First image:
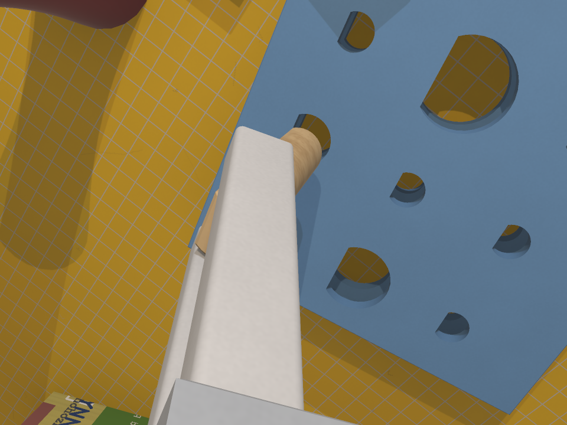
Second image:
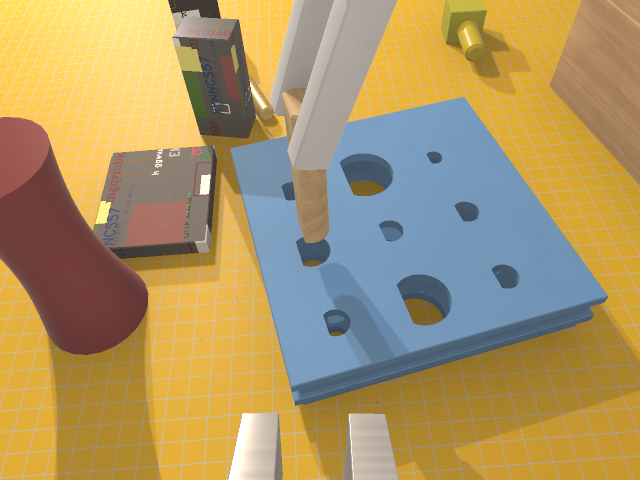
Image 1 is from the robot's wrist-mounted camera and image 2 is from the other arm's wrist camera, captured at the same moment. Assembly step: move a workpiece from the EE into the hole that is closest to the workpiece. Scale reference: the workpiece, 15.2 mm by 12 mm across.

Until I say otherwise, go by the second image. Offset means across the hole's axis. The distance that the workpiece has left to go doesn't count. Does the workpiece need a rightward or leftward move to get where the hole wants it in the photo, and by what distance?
Leftward, 1.0 mm
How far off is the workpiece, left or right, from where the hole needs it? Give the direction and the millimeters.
1.0 mm right
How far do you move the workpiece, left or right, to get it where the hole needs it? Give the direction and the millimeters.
1.0 mm left
